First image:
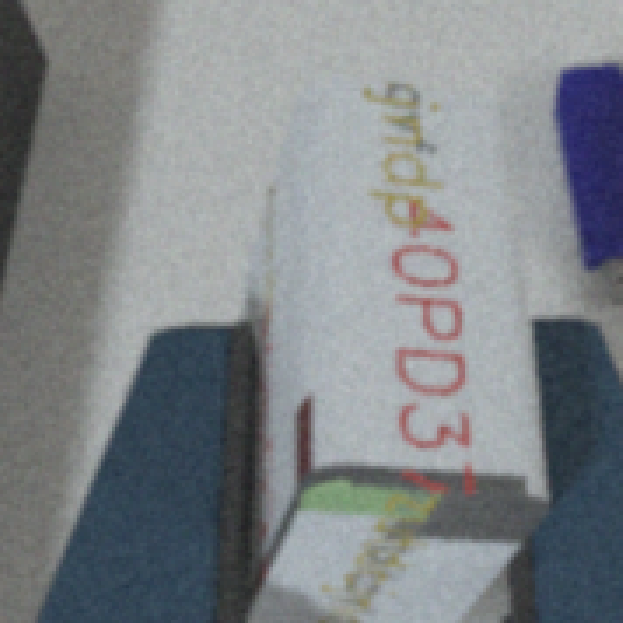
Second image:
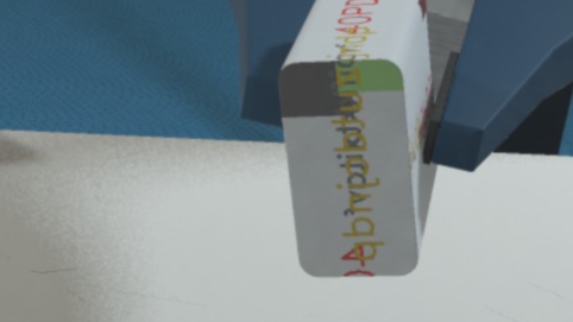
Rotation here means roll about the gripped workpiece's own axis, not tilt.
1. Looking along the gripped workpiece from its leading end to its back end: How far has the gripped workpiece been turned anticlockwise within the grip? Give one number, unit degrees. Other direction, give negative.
15
